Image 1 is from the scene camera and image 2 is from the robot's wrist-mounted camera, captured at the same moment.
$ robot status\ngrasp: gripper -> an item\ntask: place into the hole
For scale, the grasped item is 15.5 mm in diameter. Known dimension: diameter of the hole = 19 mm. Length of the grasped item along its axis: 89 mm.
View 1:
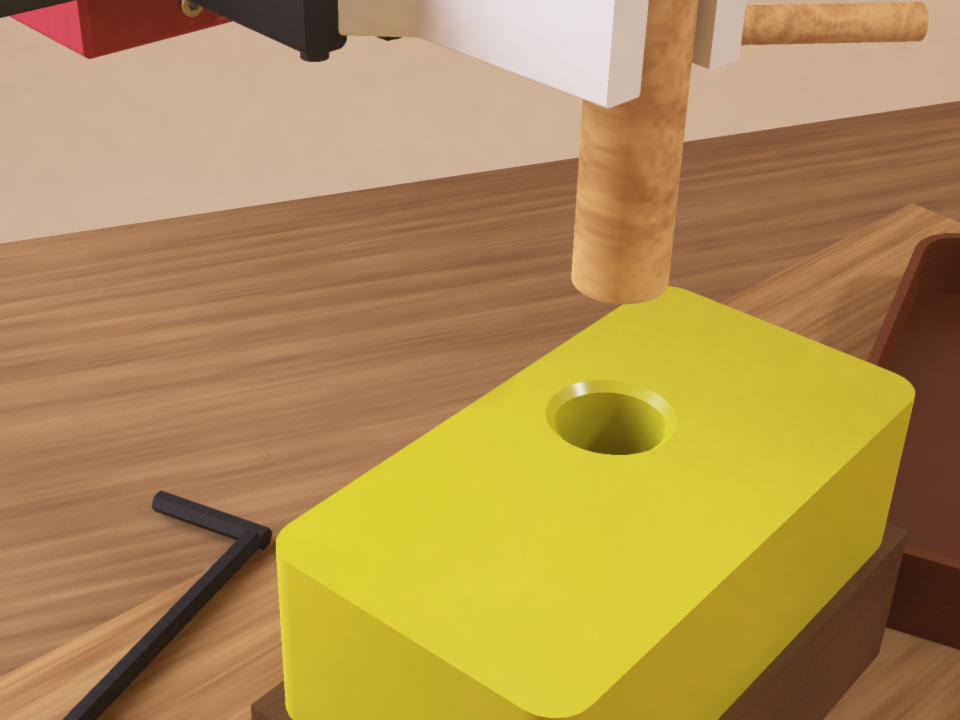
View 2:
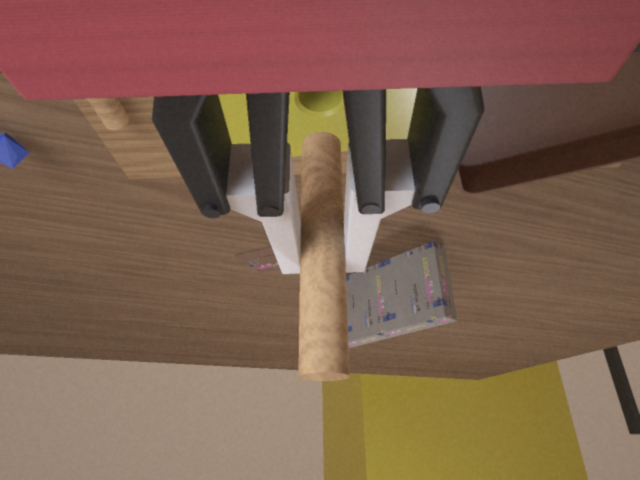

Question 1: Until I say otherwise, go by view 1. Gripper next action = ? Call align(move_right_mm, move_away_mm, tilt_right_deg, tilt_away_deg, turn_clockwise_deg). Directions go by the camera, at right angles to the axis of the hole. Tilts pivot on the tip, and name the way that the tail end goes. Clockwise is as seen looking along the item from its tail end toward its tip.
align(0.6, -0.6, 0, 0, 0)
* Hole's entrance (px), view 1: (611, 416)
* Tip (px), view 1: (619, 279)
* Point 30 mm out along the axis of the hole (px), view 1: (625, 259)
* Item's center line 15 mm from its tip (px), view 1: (626, 194)
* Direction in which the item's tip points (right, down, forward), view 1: [-0.02, 0.84, 0.55]
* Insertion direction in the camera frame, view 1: [-0.03, 0.84, 0.54]
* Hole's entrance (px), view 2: (320, 98)
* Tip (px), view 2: (321, 145)
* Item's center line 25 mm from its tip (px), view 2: (322, 198)
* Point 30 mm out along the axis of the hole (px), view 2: (321, 154)
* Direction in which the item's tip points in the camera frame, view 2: [0.00, -0.89, 0.45]
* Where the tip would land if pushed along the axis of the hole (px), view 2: (320, 96)
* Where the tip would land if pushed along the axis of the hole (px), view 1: (607, 413)
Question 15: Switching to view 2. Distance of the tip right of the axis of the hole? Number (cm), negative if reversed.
0.0
